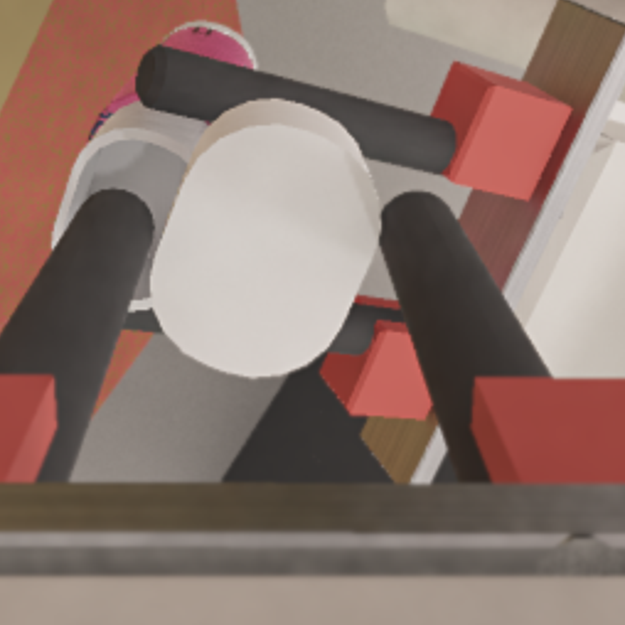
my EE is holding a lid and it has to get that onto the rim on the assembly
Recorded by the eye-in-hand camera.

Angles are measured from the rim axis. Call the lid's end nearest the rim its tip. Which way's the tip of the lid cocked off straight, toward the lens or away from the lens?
Away

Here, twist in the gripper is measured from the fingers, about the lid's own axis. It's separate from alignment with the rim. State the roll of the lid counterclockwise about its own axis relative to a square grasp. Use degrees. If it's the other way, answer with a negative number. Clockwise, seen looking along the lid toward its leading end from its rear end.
-21.5

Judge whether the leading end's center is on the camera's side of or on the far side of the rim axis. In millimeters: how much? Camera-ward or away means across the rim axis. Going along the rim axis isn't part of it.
Camera's side, 13 mm

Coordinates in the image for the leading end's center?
(264, 215)

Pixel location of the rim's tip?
(131, 222)

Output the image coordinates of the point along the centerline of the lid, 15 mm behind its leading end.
(264, 245)

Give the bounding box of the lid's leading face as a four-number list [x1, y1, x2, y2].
[165, 99, 366, 323]

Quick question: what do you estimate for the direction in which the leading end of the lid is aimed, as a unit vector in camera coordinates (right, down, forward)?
[-0.01, -0.29, 0.96]

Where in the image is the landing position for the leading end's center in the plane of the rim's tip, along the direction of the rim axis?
(267, 193)

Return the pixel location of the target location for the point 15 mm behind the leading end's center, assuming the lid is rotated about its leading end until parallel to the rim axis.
(260, 248)
